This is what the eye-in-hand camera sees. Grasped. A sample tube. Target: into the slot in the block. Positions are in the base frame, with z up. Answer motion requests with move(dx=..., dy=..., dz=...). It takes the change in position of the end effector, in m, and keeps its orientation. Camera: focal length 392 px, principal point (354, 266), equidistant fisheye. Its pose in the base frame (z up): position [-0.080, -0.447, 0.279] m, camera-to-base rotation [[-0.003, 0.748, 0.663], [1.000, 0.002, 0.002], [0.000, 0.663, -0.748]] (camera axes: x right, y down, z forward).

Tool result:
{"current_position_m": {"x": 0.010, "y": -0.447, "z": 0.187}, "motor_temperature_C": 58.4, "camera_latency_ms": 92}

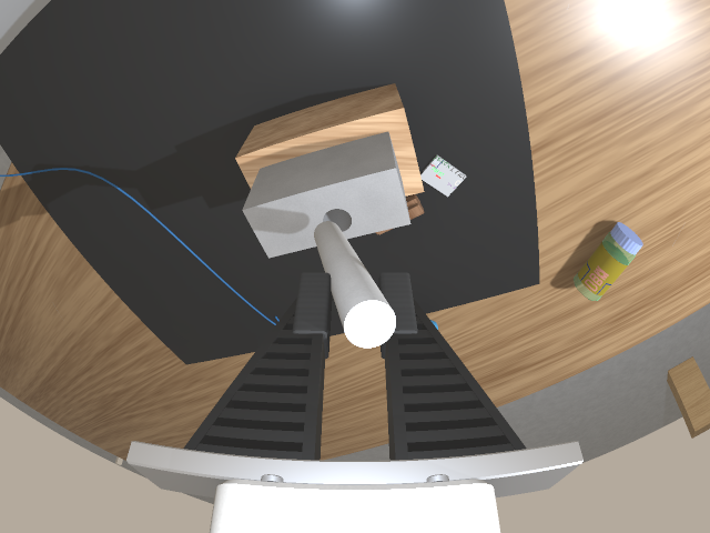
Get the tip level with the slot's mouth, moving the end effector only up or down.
move(dx=0.000, dy=0.000, dz=-0.015)
